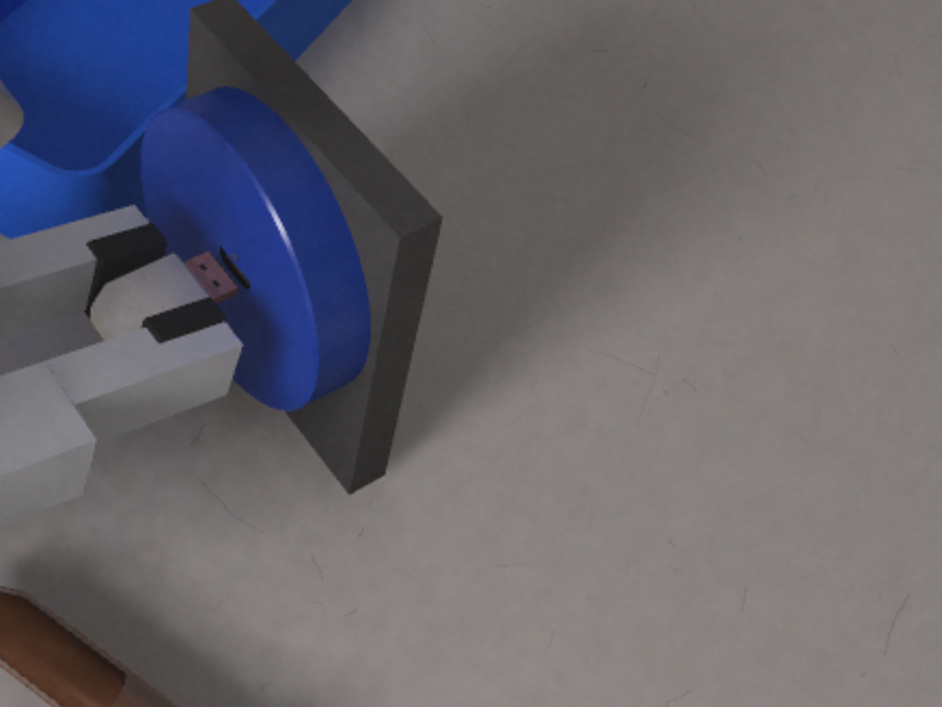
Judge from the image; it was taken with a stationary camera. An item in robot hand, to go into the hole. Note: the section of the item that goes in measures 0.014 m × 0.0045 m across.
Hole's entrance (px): [234, 269]
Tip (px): [223, 274]
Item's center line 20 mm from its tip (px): [156, 305]
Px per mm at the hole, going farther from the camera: 1.5
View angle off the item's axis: 68 degrees
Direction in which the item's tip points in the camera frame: [0.83, -0.35, 0.44]
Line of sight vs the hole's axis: 68 degrees
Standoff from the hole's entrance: 3.4 mm
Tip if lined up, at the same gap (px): [223, 274]
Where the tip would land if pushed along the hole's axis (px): [234, 269]
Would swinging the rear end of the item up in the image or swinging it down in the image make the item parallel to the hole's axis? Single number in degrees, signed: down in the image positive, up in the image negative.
0
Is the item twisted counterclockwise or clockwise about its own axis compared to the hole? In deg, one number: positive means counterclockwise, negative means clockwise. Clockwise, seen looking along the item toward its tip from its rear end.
0
